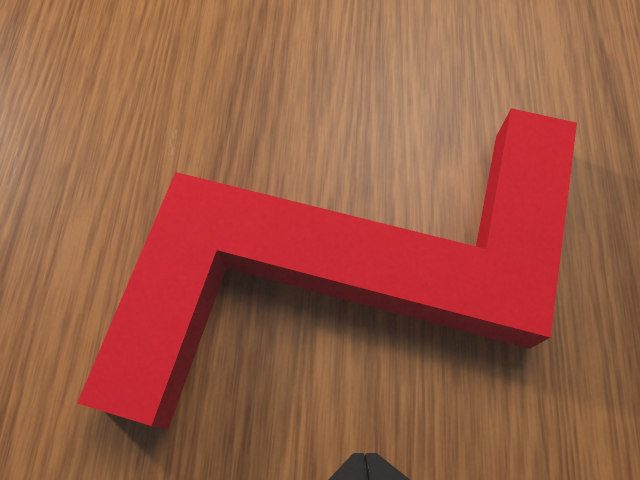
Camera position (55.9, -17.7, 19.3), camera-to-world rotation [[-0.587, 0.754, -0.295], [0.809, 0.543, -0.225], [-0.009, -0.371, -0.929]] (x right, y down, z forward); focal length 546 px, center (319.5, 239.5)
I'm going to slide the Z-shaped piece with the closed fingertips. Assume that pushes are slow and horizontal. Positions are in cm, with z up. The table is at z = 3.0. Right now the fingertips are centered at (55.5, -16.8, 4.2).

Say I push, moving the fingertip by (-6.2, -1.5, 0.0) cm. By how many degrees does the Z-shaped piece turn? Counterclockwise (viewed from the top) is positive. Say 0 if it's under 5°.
15
